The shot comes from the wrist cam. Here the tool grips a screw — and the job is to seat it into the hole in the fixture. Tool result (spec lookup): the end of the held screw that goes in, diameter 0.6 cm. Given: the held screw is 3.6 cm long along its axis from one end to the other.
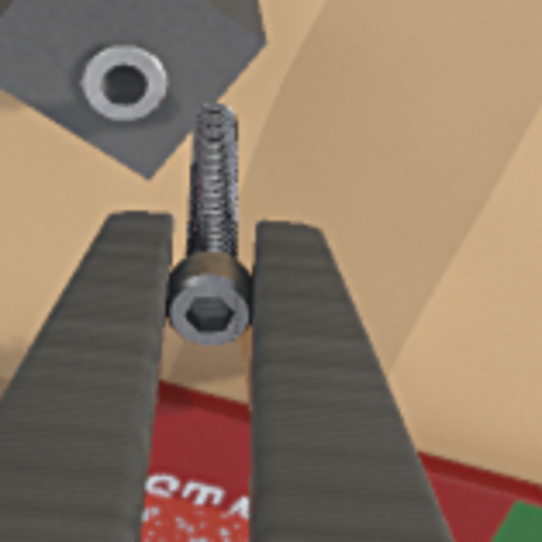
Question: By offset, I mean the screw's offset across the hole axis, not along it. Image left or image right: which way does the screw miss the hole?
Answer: Image right
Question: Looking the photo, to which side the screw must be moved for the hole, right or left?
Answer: Left
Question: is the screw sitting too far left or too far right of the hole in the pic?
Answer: too far right
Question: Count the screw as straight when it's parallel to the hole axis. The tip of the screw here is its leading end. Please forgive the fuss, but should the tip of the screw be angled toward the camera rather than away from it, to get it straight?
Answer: No
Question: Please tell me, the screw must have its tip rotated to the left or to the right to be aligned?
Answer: To the left.
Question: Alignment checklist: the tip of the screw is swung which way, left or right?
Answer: right
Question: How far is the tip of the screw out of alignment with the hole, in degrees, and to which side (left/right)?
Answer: 4 degrees, right
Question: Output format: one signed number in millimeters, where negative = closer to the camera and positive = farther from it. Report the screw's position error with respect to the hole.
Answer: 3.3
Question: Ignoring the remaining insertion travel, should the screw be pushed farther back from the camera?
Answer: No.
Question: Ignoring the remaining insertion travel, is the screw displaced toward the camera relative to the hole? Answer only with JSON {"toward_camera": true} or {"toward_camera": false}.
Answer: {"toward_camera": false}
